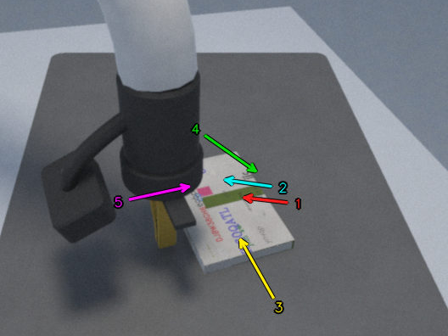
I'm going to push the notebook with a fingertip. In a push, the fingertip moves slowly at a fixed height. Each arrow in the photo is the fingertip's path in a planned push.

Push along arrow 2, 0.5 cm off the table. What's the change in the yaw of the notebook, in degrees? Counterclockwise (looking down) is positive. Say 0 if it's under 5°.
22
